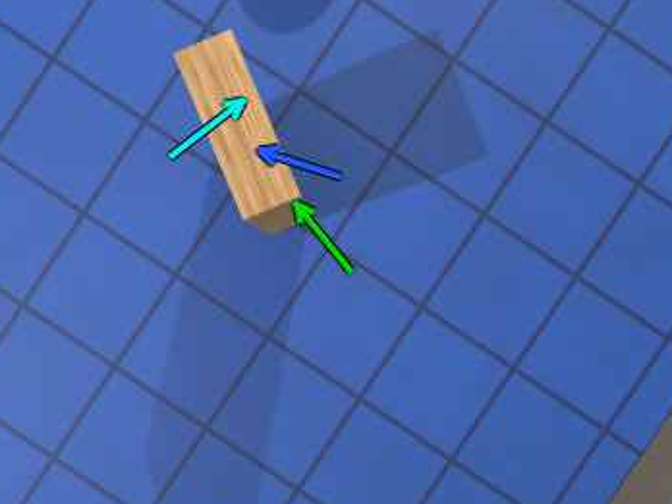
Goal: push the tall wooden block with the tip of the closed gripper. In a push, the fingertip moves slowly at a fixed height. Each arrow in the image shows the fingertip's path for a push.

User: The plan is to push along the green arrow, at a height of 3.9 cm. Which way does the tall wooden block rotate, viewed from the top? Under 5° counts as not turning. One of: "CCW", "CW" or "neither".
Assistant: neither
